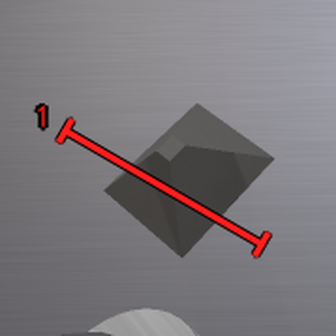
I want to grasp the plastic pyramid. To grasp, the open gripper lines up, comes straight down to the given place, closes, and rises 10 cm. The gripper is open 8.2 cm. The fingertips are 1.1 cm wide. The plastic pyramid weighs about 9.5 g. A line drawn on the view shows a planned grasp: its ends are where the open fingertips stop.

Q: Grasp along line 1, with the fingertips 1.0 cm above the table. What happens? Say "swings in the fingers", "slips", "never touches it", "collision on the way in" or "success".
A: slips
